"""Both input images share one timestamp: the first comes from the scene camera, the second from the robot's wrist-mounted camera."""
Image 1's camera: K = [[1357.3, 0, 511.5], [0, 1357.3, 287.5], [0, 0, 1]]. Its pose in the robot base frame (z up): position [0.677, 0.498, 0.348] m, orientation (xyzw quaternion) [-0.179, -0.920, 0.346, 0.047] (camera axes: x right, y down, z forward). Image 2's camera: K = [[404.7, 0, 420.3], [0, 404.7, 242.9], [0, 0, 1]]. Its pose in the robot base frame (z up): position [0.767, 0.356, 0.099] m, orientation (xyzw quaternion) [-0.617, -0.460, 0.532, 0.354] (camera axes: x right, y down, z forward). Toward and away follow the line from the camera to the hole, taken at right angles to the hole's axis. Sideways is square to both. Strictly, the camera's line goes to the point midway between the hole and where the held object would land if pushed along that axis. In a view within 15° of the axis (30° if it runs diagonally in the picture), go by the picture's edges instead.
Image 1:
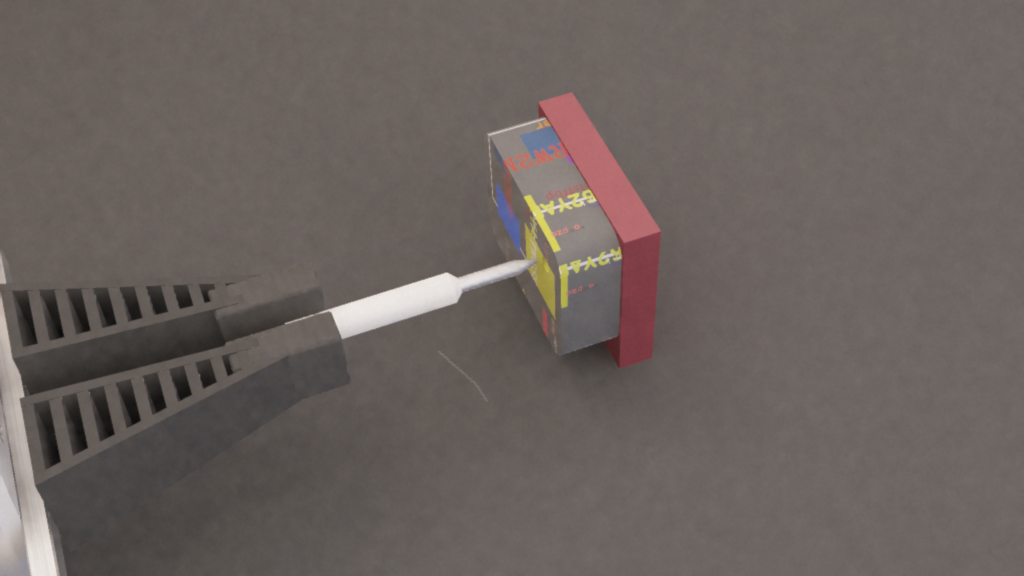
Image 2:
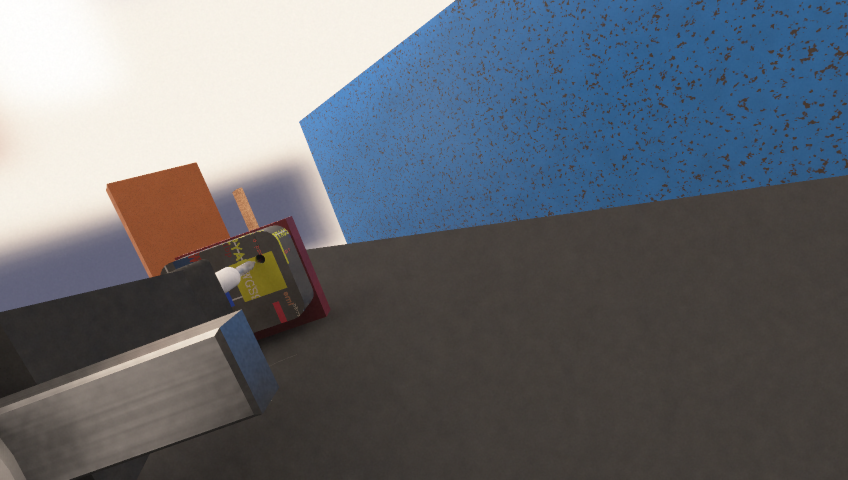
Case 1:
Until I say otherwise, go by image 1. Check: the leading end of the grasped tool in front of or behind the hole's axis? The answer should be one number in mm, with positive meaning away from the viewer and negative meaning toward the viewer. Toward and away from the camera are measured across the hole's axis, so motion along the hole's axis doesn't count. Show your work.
Image 1: leading end at (538, 260), hole at (545, 264)
Image 2: leading end at (254, 262), hole at (260, 259)
Let g be the gap along the axis, d the offset away from image 1's camera, and s the offset downward in image 1
s ≈ -1.5 mm
In image 1 it looks 1.5 mm out along the axis: 0.97 g + 0.24 d = 1.5
In image 2 it looks -0.1 mm across the axis (down is positive): 0.62 d + 0.78 s = -0.1
Solving: g = 1.1 mm, d = 1.7 mm
So: 1.7

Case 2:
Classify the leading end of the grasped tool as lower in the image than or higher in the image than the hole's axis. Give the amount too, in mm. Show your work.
Leading end at (538, 260), hole at (545, 264)
Gap along the axis ≈ 1.1 mm
Pushed straight in, it lands at (542, 259)
Its miss has a component of 5.8 px toward the top of the picture
Scale that way ≈ 3.82 px/mm
Offset = 5.8 / 3.82 = 1.5 mm
So: higher, 1.5 mm
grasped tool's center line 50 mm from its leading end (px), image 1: (355, 317)
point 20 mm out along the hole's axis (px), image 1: (473, 287)
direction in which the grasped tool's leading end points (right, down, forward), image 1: [0.93, -0.30, 0.21]
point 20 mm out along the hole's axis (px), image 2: (240, 270)
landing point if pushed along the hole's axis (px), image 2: (255, 261)
